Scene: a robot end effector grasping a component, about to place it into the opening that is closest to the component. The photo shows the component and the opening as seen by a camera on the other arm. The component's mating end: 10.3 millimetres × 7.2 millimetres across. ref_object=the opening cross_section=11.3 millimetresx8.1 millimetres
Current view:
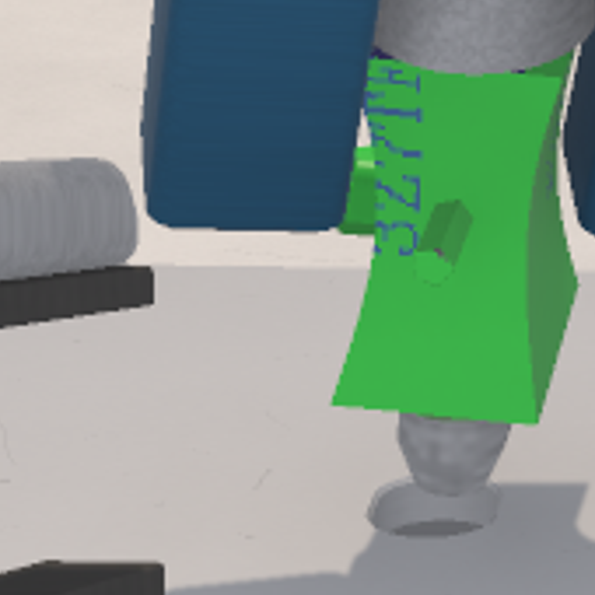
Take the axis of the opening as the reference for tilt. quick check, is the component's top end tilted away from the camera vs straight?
no

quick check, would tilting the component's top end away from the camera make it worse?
no

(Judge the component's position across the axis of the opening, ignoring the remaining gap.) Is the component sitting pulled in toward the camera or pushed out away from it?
Pulled in toward the camera, 1.0 mm.

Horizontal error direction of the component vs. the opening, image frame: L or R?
R

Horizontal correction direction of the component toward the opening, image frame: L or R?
L

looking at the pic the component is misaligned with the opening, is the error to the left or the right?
to the right

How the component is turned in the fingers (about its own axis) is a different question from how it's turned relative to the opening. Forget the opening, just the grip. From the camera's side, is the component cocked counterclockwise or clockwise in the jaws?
clockwise

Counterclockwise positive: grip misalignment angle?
-17°

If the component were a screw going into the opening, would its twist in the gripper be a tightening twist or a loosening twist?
It would be a tightening twist of 17 degrees.

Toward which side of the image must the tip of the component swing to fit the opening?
Right
